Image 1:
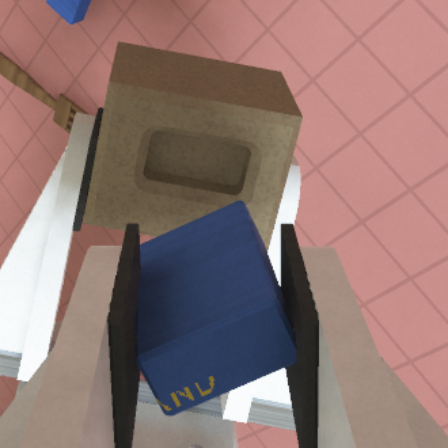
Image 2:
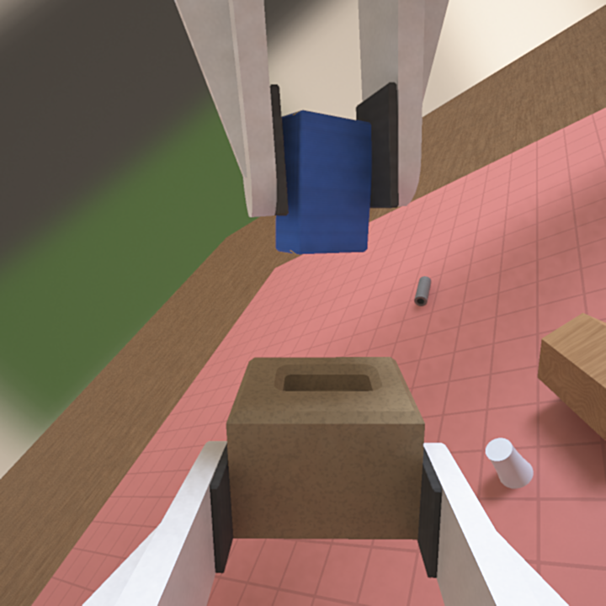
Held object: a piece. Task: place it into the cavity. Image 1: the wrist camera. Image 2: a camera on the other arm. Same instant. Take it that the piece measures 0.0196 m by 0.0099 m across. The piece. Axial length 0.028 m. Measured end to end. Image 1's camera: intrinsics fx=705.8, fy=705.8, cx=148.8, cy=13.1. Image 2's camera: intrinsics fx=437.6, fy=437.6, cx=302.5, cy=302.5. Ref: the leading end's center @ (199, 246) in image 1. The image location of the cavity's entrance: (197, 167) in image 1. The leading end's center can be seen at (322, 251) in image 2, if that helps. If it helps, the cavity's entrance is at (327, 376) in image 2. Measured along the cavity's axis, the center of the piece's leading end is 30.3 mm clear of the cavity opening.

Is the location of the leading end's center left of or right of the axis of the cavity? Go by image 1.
Left
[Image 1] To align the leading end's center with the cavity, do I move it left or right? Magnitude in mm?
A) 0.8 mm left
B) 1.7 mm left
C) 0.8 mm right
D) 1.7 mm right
C
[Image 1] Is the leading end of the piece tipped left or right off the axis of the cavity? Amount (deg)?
Left, 3°
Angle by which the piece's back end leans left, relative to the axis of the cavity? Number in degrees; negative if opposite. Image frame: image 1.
-3
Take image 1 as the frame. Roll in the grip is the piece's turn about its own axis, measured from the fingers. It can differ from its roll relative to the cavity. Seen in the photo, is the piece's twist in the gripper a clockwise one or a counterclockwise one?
It's a counterclockwise twist.
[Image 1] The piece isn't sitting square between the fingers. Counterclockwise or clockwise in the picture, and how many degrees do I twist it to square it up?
Clockwise, 23°
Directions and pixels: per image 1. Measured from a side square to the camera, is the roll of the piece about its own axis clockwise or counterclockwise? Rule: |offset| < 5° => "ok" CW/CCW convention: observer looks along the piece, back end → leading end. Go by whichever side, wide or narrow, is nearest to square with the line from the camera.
Counterclockwise
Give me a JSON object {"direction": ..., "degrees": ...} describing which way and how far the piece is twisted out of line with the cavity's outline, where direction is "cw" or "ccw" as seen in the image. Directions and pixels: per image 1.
{"direction": "ccw", "degrees": 36}
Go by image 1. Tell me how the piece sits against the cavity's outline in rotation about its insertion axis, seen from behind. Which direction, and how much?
Counterclockwise, 36 degrees
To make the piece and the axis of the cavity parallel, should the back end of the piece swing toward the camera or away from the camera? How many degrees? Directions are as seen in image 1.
Away, 3°
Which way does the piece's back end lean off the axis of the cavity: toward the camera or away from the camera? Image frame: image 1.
Toward
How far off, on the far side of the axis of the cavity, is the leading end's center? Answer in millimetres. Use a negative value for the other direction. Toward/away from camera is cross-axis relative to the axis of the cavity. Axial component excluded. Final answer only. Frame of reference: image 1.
-1.2
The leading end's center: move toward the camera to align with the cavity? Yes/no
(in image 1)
No
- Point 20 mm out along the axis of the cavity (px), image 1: (202, 219)
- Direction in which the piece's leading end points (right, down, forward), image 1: [-0.03, -0.19, 0.98]
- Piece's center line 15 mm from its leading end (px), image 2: (324, 183)
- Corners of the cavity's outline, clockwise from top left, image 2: (285, 367), (368, 367), (374, 387), (281, 387)
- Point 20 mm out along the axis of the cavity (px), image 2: (327, 296)
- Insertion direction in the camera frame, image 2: [0.01, 0.97, 0.26]
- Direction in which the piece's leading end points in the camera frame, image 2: [-0.03, 0.98, 0.20]
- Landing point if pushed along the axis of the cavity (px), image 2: (322, 375)
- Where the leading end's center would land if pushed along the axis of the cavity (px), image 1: (192, 162)
